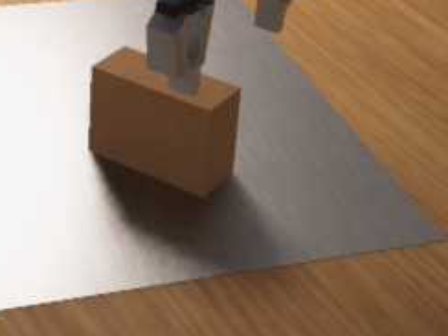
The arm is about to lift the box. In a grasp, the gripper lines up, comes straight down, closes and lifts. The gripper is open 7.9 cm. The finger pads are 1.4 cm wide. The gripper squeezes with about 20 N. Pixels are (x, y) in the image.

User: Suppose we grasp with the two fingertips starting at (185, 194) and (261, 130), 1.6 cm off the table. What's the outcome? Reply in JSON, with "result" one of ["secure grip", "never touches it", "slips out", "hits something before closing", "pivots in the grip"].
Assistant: {"result": "secure grip"}
